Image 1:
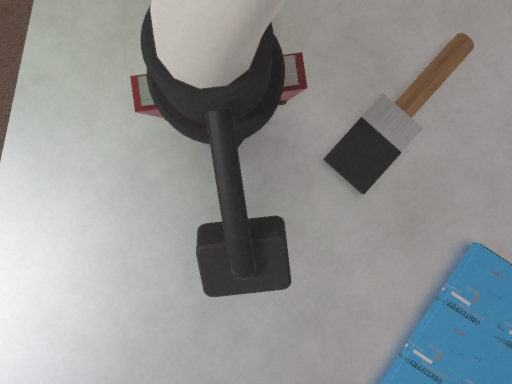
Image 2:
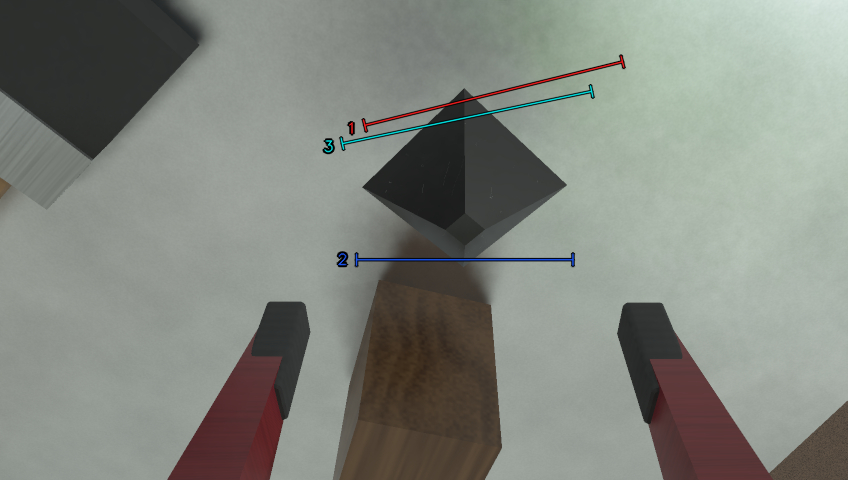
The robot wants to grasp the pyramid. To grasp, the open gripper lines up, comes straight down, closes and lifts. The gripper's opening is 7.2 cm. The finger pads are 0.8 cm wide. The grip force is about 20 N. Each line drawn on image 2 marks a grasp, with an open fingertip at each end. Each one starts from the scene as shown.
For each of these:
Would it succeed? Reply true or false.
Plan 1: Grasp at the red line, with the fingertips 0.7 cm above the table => false
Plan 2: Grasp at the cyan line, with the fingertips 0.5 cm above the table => false
